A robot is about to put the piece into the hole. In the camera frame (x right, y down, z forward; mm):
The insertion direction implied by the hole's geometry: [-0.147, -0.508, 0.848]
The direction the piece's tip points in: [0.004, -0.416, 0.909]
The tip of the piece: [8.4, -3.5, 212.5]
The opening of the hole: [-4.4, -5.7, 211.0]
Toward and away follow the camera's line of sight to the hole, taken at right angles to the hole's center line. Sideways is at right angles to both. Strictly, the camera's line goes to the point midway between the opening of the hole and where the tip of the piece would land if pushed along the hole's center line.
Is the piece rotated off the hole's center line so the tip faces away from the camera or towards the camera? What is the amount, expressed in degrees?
8° away

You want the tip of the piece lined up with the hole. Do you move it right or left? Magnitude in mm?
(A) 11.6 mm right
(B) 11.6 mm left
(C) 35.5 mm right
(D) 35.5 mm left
B

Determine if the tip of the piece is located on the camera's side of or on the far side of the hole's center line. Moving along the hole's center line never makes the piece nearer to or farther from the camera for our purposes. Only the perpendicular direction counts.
far side

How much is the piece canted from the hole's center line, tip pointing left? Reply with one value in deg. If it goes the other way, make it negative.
-7
